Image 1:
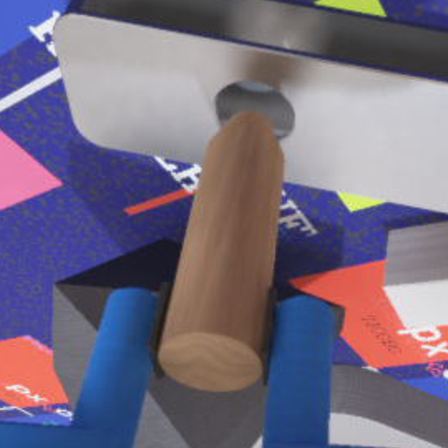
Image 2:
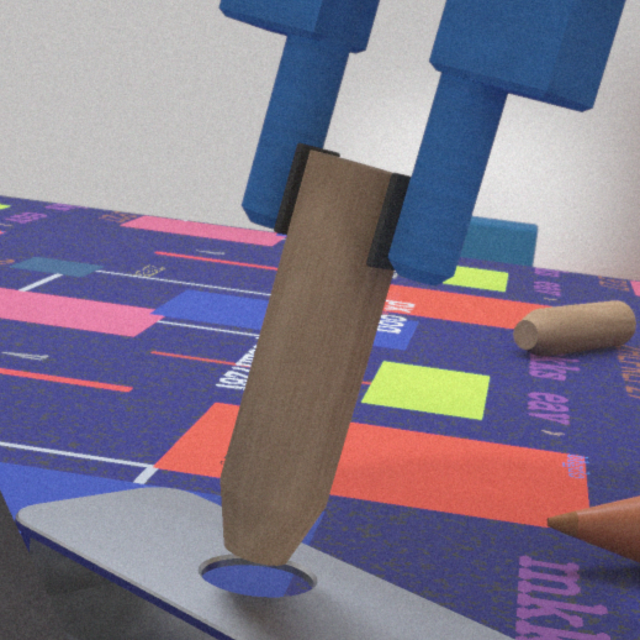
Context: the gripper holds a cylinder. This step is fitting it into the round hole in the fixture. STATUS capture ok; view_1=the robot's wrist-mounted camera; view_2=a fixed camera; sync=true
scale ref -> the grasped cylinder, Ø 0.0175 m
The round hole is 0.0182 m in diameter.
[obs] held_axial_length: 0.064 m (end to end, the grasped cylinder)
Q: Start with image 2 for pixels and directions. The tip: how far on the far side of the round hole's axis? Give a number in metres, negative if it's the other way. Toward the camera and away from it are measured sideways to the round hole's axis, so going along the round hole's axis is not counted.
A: -0.001
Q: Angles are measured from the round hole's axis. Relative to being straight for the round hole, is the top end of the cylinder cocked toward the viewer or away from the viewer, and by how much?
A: Away from the viewer, 2°
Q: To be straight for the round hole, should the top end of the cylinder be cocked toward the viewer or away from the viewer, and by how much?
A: Toward the viewer, 2°
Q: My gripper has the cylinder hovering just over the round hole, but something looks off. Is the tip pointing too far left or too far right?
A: Too far left.
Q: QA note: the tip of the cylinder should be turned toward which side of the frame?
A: Right
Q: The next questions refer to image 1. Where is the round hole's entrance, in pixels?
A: x=253, y=116
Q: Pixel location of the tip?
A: x=249, y=131
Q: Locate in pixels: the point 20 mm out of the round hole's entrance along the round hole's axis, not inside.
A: x=235, y=182
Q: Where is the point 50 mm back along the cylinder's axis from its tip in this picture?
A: x=220, y=301
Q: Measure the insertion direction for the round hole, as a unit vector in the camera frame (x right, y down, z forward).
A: [0.19, -0.86, 0.47]
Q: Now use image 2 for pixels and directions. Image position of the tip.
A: x=255, y=552
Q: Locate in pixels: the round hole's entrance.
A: x=258, y=574
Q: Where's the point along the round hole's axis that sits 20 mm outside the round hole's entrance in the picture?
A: x=271, y=455
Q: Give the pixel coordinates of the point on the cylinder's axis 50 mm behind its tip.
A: x=341, y=251
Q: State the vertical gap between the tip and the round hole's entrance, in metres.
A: 0.004 m
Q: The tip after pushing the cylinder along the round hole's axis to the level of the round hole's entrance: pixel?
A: x=253, y=575
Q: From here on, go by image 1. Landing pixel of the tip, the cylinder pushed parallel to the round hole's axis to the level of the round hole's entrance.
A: x=253, y=119
